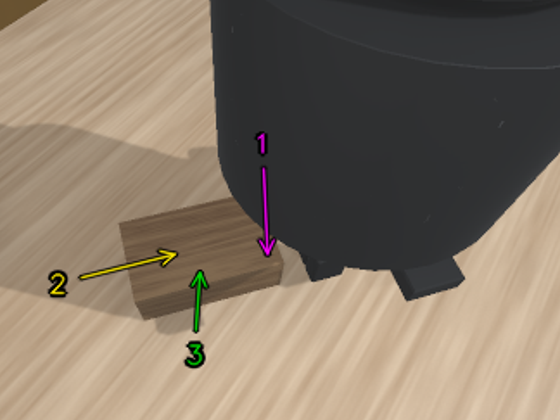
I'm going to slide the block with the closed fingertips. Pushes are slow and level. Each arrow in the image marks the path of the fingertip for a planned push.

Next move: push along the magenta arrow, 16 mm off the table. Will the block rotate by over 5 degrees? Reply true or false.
true
